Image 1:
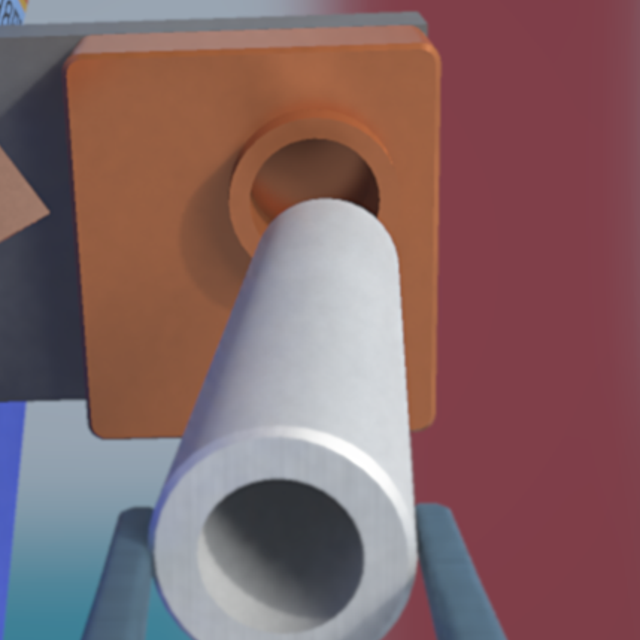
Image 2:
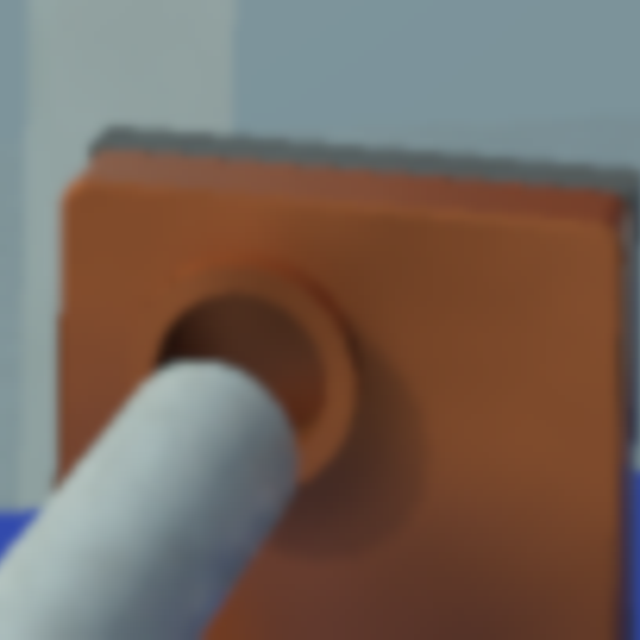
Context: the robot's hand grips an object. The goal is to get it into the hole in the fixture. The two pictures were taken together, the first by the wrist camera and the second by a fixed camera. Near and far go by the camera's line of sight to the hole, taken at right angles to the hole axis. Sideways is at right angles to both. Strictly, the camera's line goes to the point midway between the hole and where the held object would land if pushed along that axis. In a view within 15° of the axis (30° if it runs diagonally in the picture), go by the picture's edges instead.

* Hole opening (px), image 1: (314, 201)
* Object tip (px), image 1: (325, 270)
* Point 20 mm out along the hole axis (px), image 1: (320, 230)
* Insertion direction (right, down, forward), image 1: [0.00, -0.32, 0.95]
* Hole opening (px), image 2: (240, 380)
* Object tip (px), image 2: (210, 451)
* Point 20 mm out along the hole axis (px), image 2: (219, 415)
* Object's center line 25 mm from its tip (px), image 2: (164, 514)
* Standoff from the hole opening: 39.2 mm
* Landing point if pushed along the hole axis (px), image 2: (250, 382)
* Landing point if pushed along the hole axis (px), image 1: (314, 209)
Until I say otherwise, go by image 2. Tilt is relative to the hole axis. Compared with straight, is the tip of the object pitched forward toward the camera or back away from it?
The tip is pitched forward toward the camera.
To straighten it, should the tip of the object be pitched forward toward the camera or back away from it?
The tip should be pitched back away from the camera.
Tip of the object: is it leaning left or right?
Right.
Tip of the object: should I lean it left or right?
Left.
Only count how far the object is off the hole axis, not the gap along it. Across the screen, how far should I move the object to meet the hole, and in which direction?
1.4 mm to the left
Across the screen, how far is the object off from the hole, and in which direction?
1.4 mm to the right
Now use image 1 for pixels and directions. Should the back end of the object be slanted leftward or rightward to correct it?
It should be slanted rightward.
